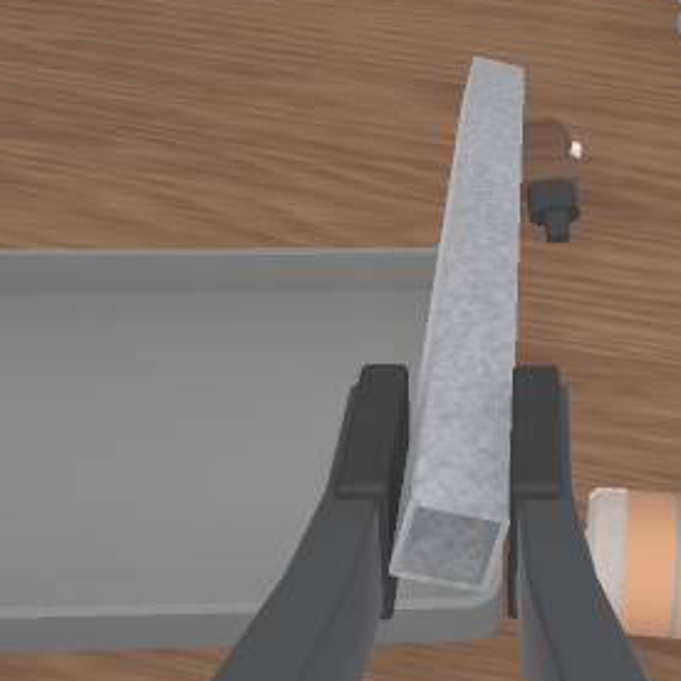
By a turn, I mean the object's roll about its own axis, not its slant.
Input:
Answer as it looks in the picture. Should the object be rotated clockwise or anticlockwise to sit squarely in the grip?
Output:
Anticlockwise
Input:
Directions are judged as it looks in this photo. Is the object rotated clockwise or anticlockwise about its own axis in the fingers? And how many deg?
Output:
Clockwise, 14.4°
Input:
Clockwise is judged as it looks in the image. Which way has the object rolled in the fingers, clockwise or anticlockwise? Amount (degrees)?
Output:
Clockwise, 14.4°
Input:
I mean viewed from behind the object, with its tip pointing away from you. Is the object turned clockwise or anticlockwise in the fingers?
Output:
Clockwise
